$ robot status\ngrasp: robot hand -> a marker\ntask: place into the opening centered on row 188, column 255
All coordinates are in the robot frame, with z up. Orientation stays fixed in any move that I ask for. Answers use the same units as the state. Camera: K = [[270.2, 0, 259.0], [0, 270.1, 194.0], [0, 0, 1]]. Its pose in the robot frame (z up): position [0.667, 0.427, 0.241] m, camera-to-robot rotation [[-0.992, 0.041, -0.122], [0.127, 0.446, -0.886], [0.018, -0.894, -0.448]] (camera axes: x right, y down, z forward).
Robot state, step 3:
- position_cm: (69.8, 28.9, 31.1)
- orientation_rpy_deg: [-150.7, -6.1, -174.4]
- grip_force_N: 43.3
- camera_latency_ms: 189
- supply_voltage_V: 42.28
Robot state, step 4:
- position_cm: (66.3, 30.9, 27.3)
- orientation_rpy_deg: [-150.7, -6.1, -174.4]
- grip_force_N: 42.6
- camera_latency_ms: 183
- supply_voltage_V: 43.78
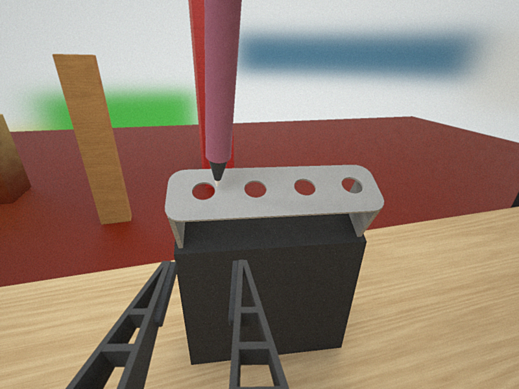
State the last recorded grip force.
42.6 N
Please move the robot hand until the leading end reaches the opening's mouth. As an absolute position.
(63.9, 30.5, 26.8)
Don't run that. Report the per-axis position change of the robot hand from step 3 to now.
(-3.5, 2.0, -3.8)
